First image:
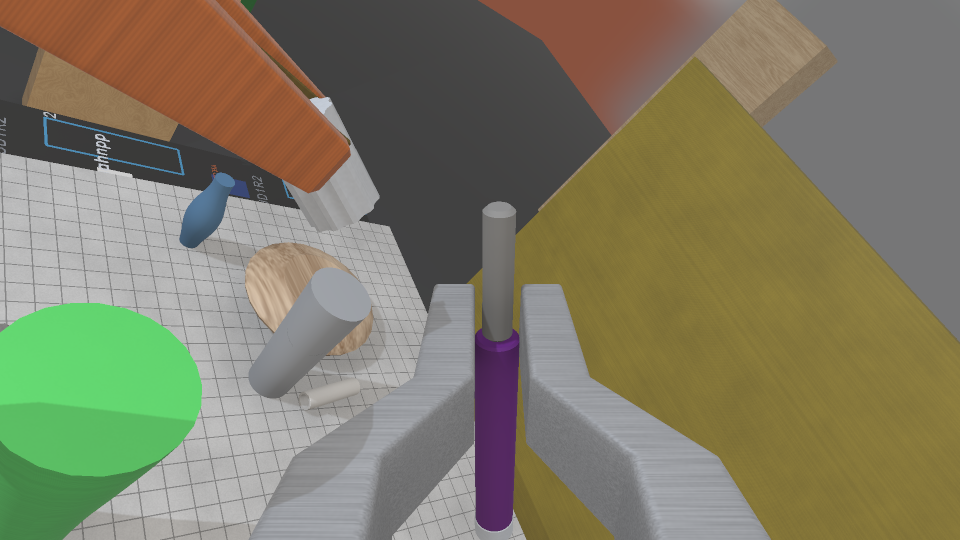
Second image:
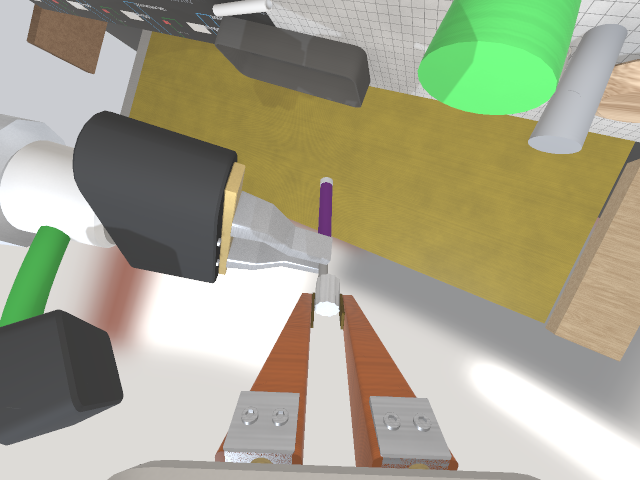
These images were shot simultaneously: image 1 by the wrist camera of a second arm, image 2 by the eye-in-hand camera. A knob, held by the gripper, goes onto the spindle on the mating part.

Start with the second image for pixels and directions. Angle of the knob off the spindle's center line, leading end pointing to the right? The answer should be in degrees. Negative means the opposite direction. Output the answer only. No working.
+1.3

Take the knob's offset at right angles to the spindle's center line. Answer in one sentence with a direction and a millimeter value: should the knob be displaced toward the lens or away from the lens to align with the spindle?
It should be displaced 30.0 mm away from the lens.

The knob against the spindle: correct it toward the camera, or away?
away

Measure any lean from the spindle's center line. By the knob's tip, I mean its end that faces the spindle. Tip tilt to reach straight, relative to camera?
20.2° toward the camera.

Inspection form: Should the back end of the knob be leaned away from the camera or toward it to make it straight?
The back end should be leaned 20.2° away from the camera.

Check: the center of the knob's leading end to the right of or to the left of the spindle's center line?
right

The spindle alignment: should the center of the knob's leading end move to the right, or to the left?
left

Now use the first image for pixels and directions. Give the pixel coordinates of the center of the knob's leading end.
(344, 208)

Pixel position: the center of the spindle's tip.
(499, 206)

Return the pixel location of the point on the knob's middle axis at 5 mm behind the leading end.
(332, 187)

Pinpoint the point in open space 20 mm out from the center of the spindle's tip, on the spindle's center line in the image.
(501, 106)

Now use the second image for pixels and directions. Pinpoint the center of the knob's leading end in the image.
(328, 281)

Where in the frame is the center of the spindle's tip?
(322, 292)

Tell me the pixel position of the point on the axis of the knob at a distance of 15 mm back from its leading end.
(327, 302)

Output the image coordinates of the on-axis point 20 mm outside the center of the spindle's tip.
(321, 321)

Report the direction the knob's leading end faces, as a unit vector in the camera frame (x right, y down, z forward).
[0.06, -0.67, 0.74]

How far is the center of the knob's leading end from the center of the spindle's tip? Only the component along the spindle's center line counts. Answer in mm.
2.5 mm

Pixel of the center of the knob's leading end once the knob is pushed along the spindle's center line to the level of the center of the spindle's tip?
(328, 277)

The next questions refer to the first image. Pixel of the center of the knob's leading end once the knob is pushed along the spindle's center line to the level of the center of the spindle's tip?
(346, 221)

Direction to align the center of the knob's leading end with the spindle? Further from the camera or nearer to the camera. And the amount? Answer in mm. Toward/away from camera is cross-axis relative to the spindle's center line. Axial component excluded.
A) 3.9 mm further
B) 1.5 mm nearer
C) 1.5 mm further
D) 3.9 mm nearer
A

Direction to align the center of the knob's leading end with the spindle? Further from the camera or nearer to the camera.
further
